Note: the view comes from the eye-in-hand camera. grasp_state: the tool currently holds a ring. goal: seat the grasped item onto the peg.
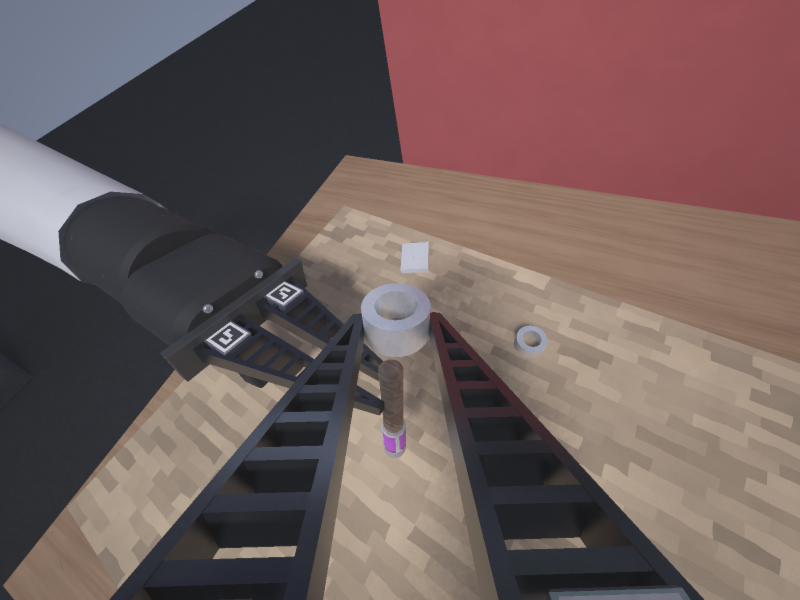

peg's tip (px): [390, 367]
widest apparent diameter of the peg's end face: 16 px
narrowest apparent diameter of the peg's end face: 14 px
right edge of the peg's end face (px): [398, 366]
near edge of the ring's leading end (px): [398, 357]
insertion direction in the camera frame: [0.01, 0.72, 0.69]
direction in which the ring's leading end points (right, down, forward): [0.02, 0.75, 0.67]
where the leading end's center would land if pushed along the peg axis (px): [397, 365]
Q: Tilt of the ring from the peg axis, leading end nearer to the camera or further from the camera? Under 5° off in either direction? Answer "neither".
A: neither
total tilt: 2°
